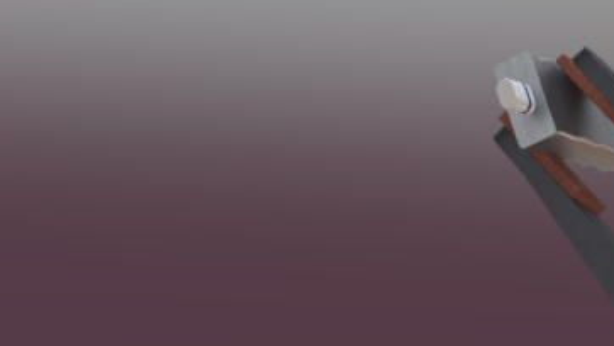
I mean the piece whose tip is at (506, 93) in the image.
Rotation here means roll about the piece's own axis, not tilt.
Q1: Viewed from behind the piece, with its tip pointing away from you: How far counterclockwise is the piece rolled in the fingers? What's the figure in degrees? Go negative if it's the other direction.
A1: 24
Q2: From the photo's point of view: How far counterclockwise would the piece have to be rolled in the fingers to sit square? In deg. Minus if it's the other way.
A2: 24
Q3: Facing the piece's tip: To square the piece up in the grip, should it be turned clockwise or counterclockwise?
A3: Counterclockwise
